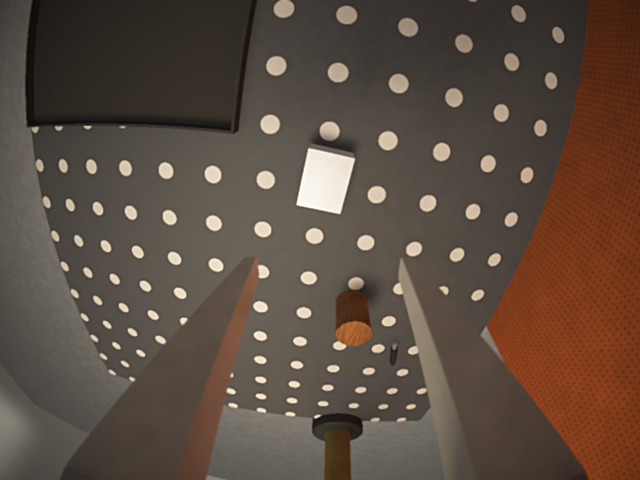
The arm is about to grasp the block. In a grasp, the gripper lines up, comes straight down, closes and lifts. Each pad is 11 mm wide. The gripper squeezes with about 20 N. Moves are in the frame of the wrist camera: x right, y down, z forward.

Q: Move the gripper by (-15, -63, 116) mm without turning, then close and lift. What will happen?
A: A finger hits the block on the way in.
